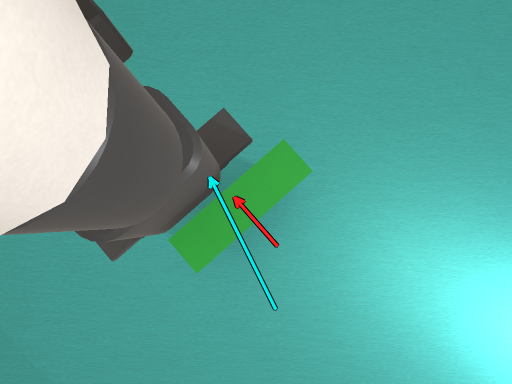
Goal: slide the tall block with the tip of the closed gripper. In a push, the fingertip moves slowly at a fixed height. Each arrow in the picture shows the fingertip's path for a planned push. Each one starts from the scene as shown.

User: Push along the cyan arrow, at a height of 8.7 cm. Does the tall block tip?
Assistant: Yes.

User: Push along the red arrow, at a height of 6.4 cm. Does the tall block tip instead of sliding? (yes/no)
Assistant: yes
